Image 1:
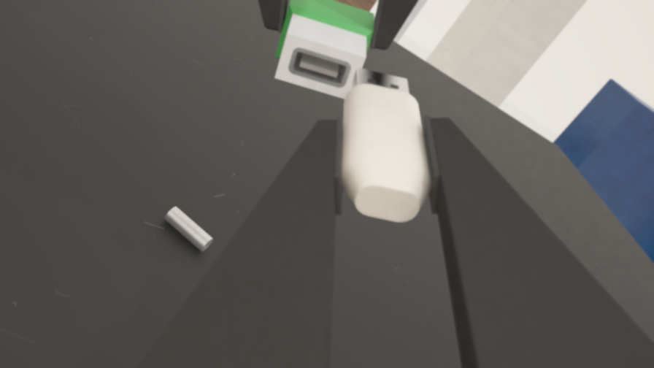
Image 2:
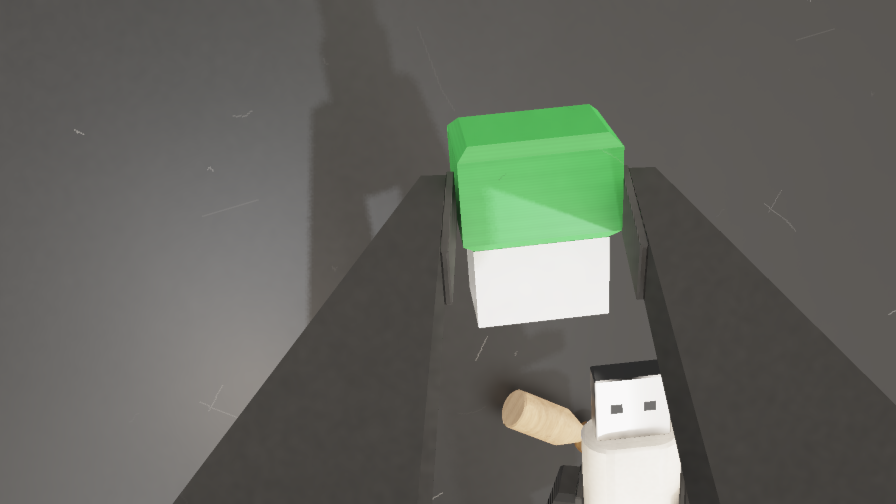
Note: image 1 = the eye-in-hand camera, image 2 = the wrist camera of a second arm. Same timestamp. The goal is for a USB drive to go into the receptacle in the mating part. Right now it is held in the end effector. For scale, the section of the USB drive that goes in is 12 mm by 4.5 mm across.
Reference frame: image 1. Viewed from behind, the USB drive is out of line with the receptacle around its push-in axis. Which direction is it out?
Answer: Counterclockwise
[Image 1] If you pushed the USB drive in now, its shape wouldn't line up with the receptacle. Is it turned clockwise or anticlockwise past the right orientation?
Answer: It's turned anticlockwise past it.
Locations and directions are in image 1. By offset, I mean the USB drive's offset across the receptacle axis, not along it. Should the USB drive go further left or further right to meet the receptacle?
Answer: left
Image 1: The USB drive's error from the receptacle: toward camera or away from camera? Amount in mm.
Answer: Toward camera, 3.0 mm.
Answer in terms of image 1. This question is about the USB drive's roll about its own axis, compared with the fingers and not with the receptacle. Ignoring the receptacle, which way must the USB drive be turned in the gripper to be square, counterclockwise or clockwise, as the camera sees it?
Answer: It must be turned counterclockwise in the gripper.
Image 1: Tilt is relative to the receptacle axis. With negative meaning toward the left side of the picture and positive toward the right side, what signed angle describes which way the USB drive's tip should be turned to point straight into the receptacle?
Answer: +2°
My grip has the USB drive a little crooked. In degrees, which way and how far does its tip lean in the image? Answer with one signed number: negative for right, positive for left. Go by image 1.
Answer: 2°
